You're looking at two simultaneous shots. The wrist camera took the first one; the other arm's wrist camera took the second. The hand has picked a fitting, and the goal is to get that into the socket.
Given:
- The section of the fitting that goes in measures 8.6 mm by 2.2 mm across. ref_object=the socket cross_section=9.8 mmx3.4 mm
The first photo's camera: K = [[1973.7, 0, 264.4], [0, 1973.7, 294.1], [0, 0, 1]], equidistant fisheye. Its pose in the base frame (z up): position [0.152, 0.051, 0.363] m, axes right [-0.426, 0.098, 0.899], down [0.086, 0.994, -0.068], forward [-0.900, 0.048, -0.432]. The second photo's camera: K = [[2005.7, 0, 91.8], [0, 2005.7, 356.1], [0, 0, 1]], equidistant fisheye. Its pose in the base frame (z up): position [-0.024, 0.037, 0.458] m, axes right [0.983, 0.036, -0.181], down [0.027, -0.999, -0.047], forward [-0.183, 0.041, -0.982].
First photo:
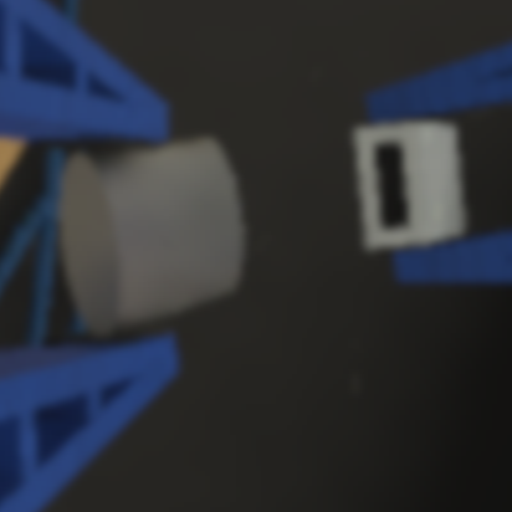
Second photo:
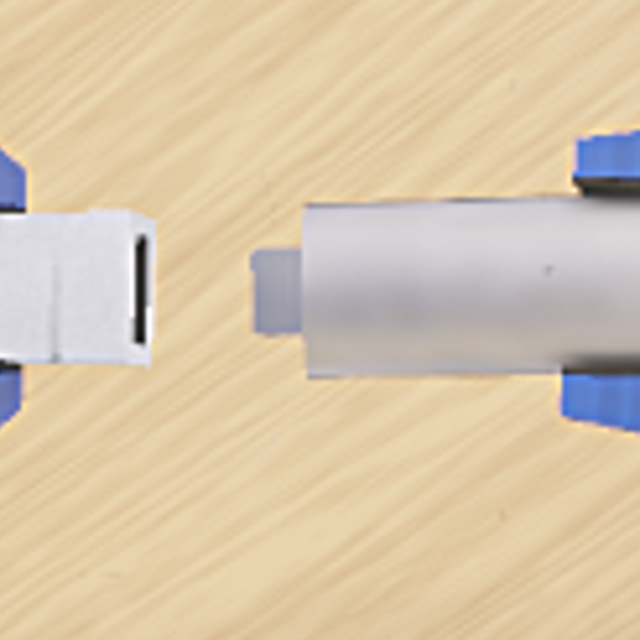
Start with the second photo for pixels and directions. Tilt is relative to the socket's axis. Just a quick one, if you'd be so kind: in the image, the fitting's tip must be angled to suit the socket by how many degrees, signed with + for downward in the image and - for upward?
-2°
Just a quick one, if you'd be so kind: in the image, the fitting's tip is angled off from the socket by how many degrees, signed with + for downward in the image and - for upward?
+2°
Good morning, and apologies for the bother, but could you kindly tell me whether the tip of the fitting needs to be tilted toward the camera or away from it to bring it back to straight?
Away
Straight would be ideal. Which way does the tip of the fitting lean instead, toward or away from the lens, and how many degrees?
Toward the lens, 2°
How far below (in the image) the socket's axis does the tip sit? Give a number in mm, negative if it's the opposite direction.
+0.1
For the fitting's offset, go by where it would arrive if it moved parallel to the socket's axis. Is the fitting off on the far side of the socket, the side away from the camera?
Yes
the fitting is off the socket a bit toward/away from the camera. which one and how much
away, 17.1 mm
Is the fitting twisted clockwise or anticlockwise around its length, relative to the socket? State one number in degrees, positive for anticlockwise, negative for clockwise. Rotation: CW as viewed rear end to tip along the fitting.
+2
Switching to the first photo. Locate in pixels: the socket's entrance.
(391, 185)
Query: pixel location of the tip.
(231, 212)
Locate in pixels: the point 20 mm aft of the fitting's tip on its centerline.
(172, 226)
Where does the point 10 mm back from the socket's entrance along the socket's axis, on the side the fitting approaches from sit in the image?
(372, 187)
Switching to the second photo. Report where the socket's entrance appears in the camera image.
(141, 290)
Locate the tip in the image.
(253, 292)
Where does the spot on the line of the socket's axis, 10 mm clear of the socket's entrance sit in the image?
(248, 291)
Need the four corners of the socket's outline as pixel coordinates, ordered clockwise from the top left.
(136, 233), (149, 237), (145, 345), (133, 343)
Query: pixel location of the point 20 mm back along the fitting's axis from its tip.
(458, 287)
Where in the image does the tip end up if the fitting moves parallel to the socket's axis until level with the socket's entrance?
(198, 292)
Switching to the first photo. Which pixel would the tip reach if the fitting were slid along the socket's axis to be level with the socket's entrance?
(245, 210)
